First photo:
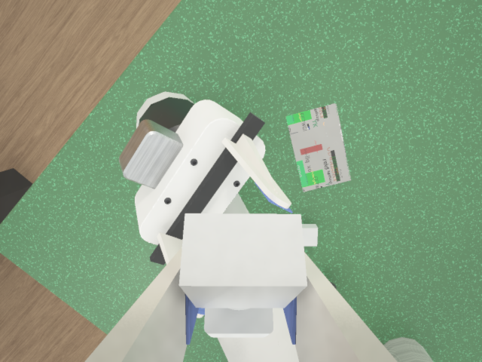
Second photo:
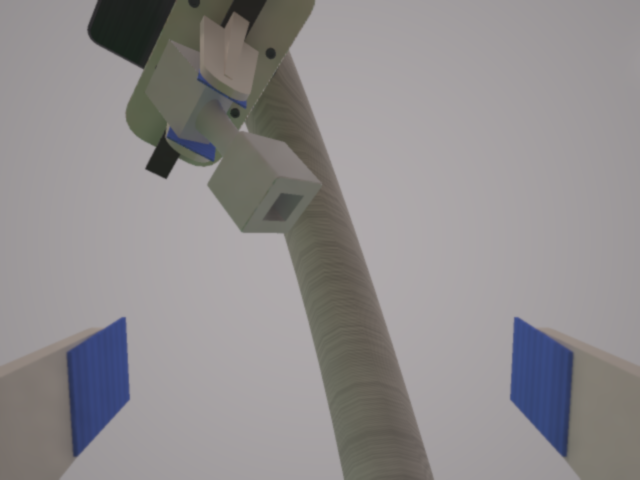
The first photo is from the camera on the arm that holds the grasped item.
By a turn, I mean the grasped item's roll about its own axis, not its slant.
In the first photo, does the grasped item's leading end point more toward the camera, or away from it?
away
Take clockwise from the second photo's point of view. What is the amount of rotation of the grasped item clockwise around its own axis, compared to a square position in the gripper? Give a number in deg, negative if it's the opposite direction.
0
